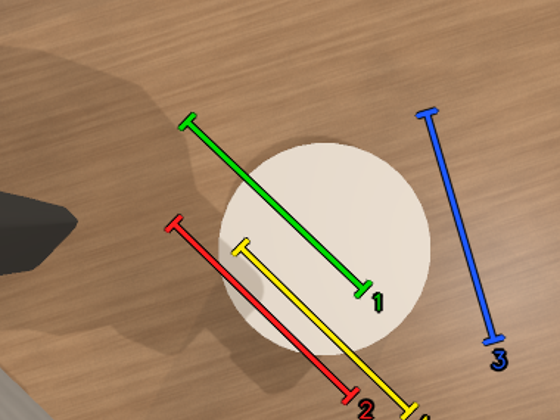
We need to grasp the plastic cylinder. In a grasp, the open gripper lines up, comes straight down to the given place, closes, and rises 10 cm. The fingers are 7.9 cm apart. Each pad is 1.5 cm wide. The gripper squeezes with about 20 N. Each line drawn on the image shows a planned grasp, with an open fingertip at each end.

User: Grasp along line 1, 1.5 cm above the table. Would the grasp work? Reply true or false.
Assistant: false
